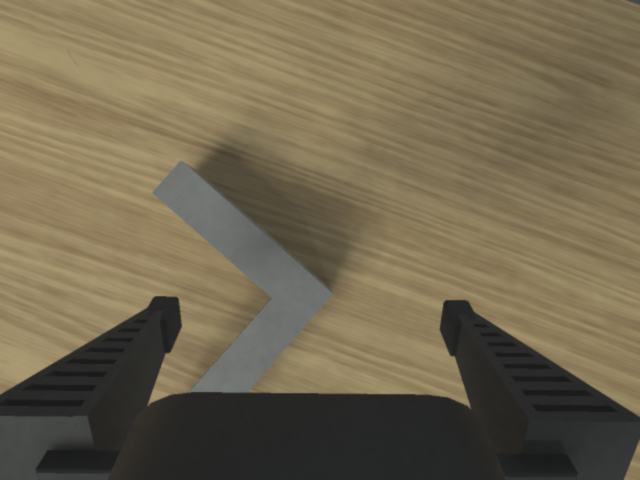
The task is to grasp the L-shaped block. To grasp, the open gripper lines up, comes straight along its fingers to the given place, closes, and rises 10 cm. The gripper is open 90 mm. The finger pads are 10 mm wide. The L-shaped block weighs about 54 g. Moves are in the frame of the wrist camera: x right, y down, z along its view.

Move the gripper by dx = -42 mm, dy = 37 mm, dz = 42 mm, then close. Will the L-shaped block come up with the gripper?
Yes

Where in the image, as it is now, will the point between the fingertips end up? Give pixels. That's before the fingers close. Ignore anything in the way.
[216, 384]

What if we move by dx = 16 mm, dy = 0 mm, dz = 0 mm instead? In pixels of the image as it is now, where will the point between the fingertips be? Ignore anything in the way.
[356, 313]

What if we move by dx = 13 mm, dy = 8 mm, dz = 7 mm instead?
[348, 334]

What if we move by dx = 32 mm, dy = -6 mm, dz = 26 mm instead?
[391, 287]

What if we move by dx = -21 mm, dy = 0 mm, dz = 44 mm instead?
[266, 298]

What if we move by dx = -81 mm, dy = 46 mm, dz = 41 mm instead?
[126, 406]

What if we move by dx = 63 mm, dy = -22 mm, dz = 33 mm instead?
[464, 247]

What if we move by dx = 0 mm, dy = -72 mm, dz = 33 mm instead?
[312, 127]
